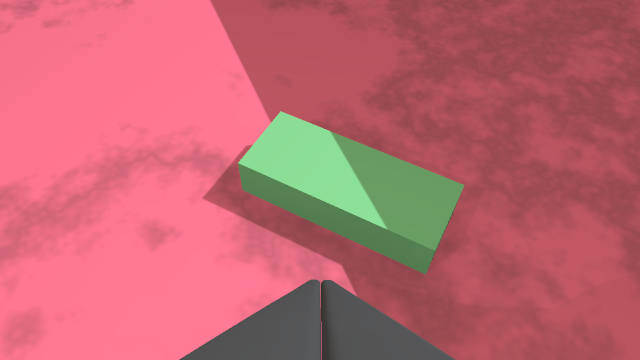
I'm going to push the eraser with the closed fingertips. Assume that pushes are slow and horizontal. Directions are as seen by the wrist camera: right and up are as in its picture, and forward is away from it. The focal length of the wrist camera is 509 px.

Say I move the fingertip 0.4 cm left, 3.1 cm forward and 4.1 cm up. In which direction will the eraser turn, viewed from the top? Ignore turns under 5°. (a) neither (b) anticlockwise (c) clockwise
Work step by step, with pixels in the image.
The push goes from (320, 288) to (307, 137).
In the image, it goes mostly up.
The center of mass is at (348, 187).
The push's line passes left of the center of mass.
Pushing up, left of the center of mass, turns it clockwise.
Answer: c

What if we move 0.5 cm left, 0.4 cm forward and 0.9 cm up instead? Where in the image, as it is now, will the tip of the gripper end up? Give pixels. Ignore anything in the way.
(301, 250)

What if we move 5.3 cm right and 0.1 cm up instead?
(531, 286)
